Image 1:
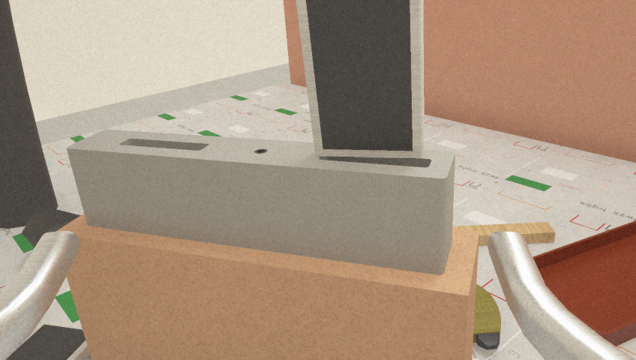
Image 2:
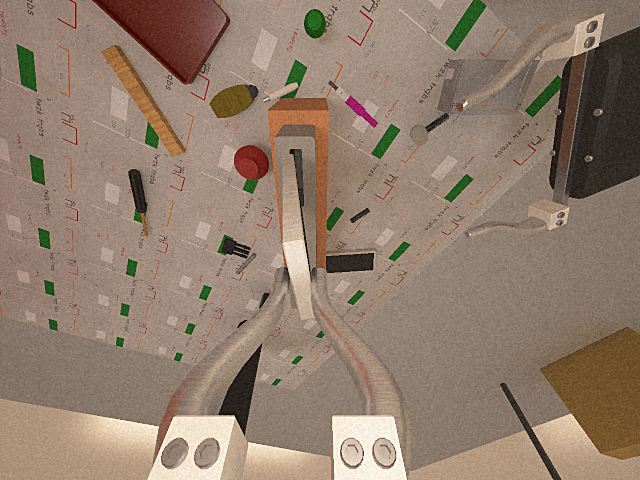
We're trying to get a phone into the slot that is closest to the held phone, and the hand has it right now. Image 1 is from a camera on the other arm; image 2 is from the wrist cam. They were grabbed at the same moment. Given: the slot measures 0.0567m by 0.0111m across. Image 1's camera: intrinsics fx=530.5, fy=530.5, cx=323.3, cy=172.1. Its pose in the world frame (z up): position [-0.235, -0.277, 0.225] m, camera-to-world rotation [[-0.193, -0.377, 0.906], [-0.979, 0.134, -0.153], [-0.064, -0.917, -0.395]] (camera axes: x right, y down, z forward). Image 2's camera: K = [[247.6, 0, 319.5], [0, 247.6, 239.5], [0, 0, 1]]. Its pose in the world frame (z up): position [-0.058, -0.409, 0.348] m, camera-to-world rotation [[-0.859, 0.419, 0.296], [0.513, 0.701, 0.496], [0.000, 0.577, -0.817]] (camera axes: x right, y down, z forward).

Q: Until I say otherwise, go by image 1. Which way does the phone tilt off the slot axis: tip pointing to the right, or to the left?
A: right
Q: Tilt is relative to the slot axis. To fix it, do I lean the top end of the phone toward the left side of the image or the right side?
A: Right side
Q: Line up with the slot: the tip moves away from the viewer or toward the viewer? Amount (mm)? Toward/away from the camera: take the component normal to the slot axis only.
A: 5.3 mm toward
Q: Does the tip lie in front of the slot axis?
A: no
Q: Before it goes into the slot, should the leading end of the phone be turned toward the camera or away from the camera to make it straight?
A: toward
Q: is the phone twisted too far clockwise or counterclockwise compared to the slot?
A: counterclockwise
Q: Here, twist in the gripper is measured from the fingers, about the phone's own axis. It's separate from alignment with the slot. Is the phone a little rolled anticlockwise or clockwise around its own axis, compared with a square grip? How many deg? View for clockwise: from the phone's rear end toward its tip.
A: 6 degrees anticlockwise
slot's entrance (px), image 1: (373, 159)
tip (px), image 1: (369, 154)
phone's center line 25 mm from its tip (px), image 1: (366, 109)
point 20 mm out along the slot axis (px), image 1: (372, 121)
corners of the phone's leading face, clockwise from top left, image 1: (320, 149), (422, 151), (421, 159), (316, 156)
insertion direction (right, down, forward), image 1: [0.06, 0.92, 0.39]
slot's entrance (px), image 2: (297, 179)
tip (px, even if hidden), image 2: (292, 183)
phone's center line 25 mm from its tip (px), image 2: (293, 194)
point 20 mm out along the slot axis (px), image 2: (295, 188)
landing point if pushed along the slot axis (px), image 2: (292, 183)
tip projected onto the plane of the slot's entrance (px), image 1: (369, 155)
